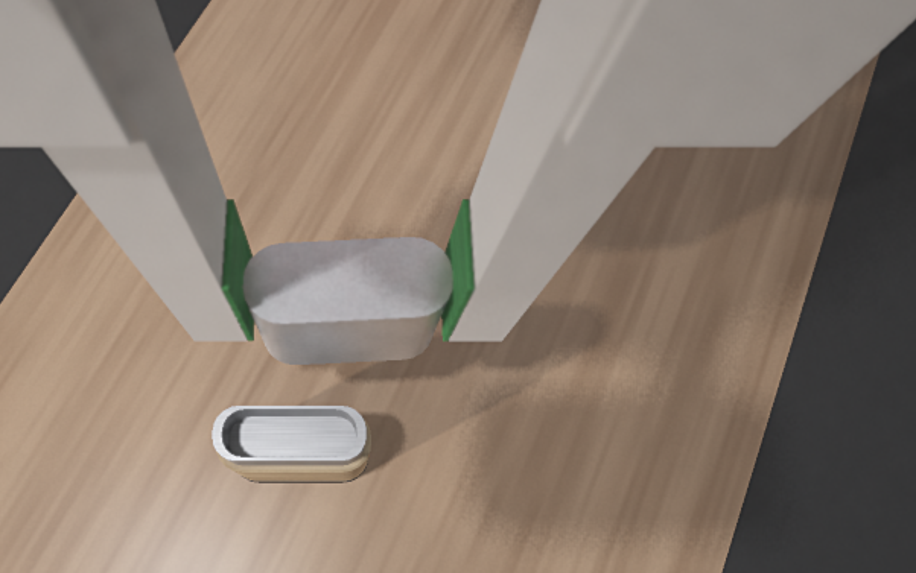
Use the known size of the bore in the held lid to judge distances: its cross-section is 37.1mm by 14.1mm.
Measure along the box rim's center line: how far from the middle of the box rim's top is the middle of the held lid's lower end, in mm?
Can't tell exactly from nearly end-on: probably 0 to 17 mm. A look from the side would settle it.
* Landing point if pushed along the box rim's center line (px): [348, 339]

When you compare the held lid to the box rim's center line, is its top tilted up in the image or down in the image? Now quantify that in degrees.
0°
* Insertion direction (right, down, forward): [0.00, 0.30, 0.96]
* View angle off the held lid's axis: 18°

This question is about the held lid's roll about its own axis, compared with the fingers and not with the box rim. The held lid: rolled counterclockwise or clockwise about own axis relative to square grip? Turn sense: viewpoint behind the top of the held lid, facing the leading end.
Counterclockwise

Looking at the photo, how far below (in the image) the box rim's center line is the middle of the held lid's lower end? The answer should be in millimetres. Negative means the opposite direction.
-22.7

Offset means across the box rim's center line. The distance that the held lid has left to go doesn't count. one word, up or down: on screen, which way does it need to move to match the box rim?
down

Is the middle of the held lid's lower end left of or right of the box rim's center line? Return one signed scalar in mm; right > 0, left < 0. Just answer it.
+13.7

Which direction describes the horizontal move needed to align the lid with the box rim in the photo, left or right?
Left

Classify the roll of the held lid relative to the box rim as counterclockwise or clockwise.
Counterclockwise

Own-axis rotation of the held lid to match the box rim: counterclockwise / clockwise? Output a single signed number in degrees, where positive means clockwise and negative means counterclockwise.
+3
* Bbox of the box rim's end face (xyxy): [213, 405, 365, 460]
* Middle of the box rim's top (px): [289, 432]
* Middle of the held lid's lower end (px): [348, 328]
